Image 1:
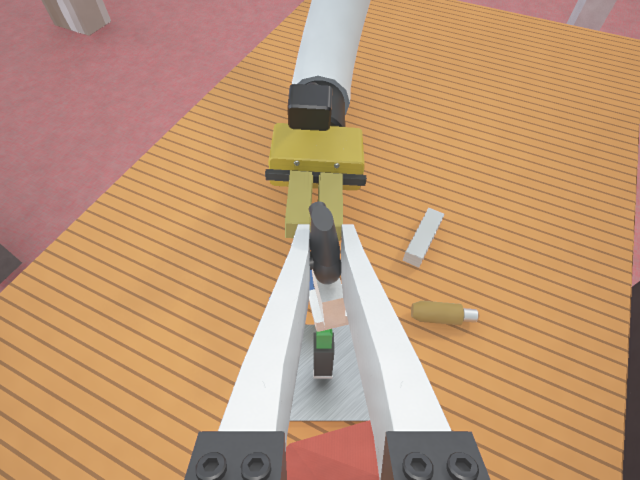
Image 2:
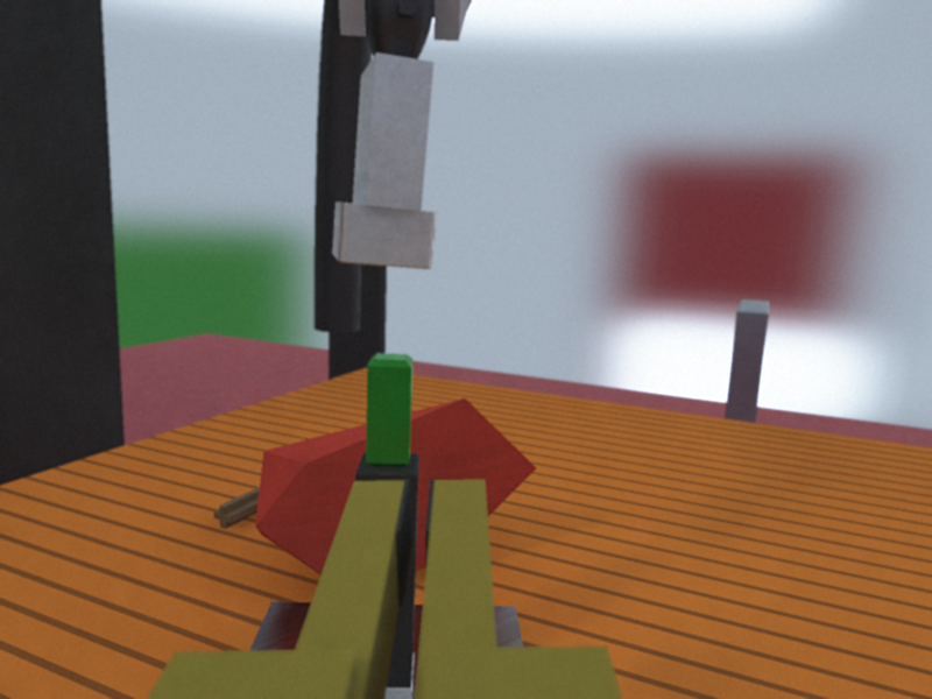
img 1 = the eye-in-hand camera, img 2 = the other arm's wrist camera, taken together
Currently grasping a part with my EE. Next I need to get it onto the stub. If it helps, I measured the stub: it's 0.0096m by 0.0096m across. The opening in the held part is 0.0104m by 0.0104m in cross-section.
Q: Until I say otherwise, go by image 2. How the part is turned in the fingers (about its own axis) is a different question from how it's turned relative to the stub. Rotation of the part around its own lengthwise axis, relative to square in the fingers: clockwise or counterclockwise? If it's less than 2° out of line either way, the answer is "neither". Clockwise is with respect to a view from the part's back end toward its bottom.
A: Counterclockwise
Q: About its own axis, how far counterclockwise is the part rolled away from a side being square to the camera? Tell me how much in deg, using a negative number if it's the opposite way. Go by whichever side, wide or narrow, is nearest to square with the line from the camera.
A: +8
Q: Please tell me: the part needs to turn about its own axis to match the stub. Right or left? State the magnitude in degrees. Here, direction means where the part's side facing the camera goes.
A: Left, 13°
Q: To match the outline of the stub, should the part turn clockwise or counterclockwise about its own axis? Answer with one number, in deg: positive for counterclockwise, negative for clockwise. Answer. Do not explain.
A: -13
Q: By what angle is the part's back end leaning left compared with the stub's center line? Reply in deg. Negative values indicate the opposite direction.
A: -3
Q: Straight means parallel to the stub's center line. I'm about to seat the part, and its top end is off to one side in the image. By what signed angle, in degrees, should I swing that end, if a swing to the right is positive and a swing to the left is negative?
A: -3°
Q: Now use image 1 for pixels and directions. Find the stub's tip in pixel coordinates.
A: [324, 327]
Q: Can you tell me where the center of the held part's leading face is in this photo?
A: [329, 312]
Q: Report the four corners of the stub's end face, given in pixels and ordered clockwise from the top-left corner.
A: [318, 321], [329, 321], [330, 332], [318, 332]
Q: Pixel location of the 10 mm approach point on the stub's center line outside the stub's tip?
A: [324, 320]
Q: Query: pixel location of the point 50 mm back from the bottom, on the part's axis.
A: [326, 264]
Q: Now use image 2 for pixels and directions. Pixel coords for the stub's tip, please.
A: [391, 356]
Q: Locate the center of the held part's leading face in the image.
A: [380, 261]
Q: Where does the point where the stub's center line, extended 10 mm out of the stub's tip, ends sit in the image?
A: [392, 312]
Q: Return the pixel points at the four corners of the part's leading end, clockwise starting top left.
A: [332, 254], [415, 261], [432, 269], [338, 262]
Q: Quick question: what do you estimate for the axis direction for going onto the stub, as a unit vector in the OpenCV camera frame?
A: [-0.04, 0.98, 0.18]
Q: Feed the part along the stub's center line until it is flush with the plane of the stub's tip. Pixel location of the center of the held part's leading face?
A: [378, 356]
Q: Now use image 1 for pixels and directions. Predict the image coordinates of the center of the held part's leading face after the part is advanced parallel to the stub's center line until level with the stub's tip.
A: [329, 327]
